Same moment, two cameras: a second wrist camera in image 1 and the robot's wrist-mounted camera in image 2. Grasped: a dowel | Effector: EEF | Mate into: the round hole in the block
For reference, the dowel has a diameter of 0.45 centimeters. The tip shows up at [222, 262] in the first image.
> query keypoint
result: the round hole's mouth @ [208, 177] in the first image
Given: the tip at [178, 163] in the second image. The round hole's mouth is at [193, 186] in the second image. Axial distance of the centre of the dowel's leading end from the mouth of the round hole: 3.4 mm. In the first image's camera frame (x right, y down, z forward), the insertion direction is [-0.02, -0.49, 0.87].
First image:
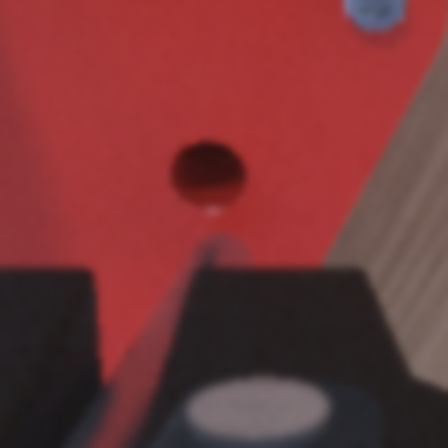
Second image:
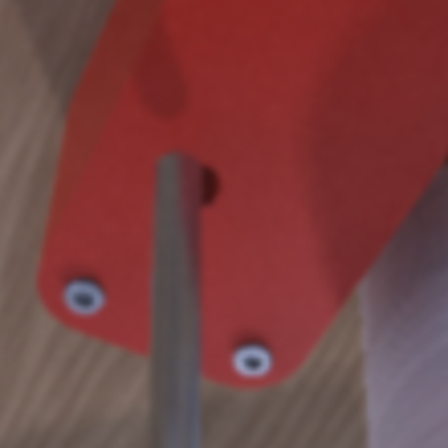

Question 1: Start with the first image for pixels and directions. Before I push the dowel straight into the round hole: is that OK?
No. Tilt the dowel's back end 4° to the right and 17° further from the camera, pivoting on its tip. Move the dowel 2.0 mm to the left and 4.7 mm nearer to the camera. Then push it straight in.
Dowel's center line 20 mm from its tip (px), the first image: [186, 329]
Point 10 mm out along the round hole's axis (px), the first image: [195, 244]
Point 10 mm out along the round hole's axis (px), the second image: [188, 250]
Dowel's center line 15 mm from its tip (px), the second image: [176, 299]
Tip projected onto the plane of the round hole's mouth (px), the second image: [180, 142]
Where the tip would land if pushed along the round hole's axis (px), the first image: [225, 239]
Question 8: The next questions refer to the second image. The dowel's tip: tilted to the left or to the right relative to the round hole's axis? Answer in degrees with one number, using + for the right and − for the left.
-3
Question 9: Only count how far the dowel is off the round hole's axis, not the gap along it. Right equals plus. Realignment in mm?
1.6 mm
